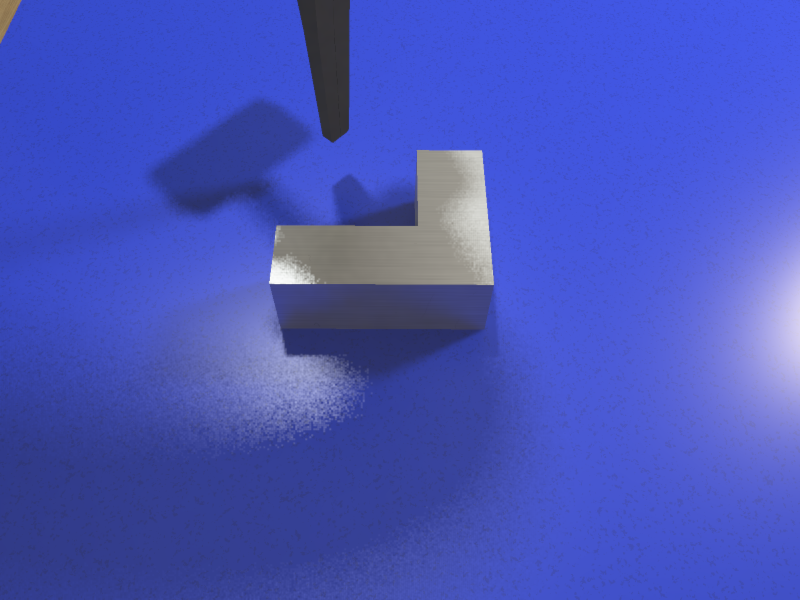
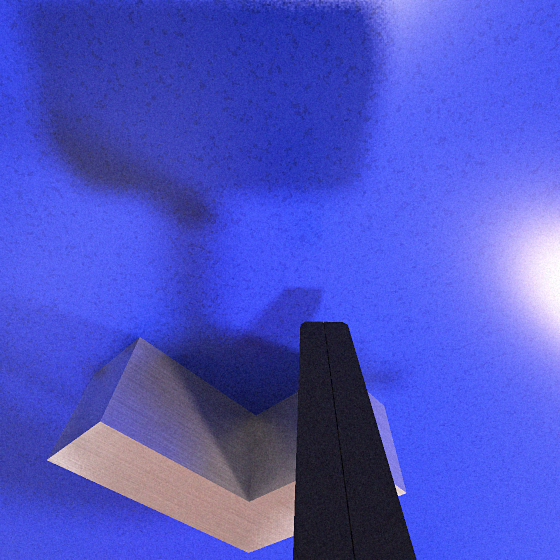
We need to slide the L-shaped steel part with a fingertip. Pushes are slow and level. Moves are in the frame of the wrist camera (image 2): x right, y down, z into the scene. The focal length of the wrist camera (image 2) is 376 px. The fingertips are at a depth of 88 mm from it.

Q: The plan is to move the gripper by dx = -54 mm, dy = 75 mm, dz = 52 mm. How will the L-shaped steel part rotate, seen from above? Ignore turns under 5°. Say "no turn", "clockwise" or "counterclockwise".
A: counterclockwise
